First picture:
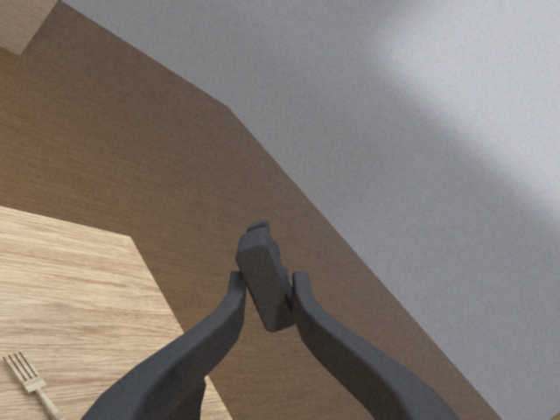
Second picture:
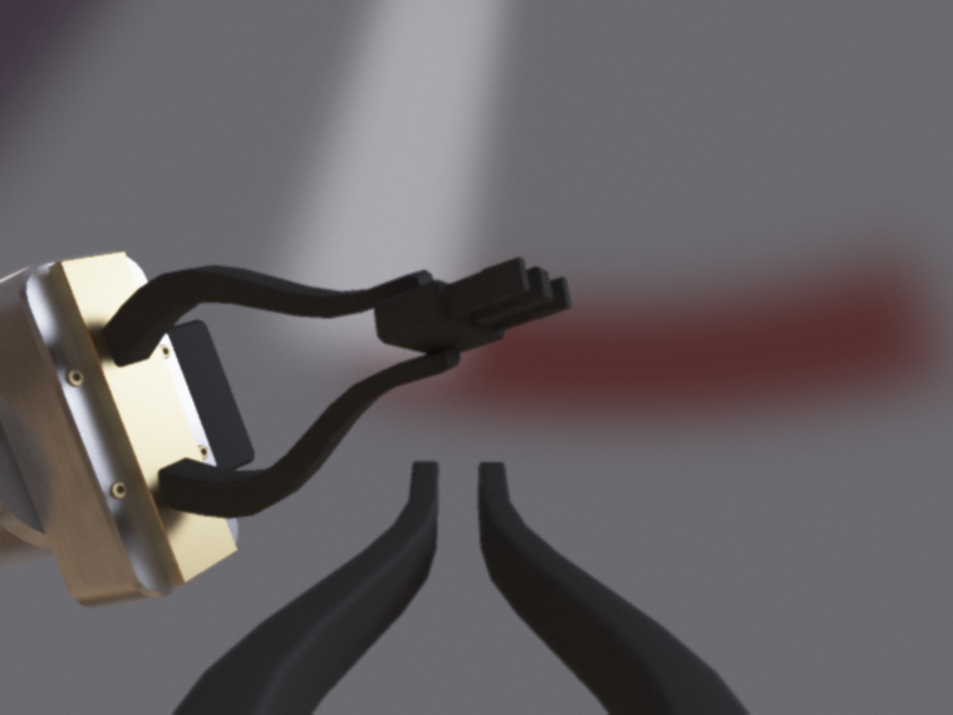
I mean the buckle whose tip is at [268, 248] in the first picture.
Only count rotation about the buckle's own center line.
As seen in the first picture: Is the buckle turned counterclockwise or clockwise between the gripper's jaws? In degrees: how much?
22° counterclockwise
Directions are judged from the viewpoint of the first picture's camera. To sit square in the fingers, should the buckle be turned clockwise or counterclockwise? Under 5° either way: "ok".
Clockwise
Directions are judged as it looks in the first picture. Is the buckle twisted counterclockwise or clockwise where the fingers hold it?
Counterclockwise
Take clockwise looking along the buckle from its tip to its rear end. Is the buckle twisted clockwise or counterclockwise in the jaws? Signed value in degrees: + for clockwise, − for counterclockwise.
+22
